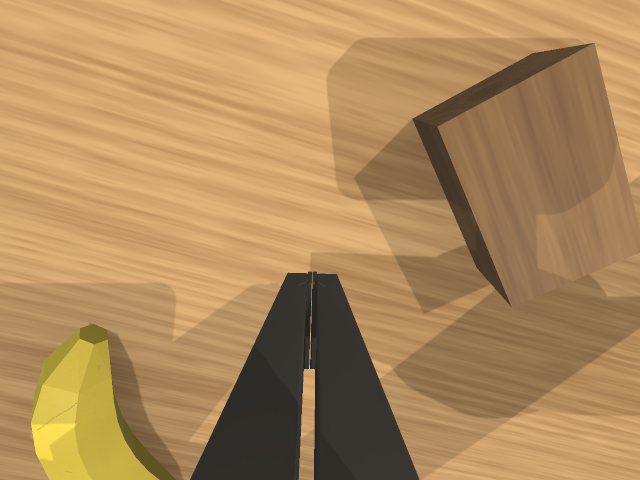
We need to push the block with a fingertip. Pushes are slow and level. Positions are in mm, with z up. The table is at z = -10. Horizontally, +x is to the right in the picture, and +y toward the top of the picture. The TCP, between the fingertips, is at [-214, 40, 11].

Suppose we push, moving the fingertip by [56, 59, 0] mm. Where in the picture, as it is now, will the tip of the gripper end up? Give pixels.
[532, 77]

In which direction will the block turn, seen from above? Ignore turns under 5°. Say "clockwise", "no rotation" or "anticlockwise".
clockwise
